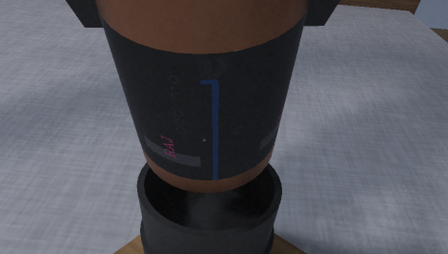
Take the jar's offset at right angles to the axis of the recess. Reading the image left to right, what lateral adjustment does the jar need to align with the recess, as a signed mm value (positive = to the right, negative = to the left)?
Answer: +1.4 mm
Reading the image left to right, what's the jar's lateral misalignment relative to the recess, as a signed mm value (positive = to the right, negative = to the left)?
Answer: -1.4 mm
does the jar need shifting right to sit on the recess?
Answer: yes
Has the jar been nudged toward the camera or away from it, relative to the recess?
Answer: Away from it
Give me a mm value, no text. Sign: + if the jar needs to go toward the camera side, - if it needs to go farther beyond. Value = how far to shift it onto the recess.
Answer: 2.1
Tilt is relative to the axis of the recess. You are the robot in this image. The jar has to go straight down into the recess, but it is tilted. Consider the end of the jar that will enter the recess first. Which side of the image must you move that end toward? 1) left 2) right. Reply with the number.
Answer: 1
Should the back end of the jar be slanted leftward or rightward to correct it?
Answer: It should be slanted rightward.
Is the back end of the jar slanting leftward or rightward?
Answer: It slants leftward.
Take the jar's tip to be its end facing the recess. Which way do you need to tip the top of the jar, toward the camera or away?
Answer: away
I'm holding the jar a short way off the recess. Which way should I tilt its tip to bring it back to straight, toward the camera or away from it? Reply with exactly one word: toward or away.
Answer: toward
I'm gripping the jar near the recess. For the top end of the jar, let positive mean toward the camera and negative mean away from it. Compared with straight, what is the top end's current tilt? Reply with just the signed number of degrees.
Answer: 14
